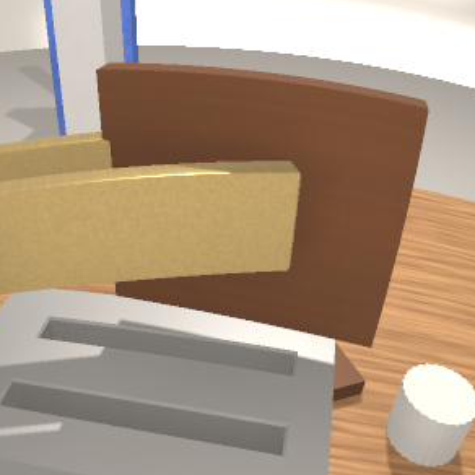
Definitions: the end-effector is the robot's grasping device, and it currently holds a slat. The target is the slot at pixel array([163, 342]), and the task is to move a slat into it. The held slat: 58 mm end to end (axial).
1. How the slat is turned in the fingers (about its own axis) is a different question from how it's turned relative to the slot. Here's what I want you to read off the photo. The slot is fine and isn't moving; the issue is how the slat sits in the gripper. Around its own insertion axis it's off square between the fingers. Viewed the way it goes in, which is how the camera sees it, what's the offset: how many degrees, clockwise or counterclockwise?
25 degrees clockwise
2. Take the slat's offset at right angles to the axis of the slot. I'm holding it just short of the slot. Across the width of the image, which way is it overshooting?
To the right.
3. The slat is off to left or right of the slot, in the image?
Right
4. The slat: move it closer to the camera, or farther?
Closer
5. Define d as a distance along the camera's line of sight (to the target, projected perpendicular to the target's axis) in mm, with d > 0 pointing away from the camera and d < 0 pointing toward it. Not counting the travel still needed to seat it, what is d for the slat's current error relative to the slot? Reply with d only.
3.6
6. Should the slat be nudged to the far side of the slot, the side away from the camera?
No
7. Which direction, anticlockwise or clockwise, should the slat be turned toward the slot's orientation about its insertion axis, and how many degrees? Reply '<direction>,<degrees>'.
anticlockwise,5
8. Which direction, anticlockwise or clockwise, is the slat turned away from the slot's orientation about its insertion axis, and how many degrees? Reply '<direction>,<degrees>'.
clockwise,5
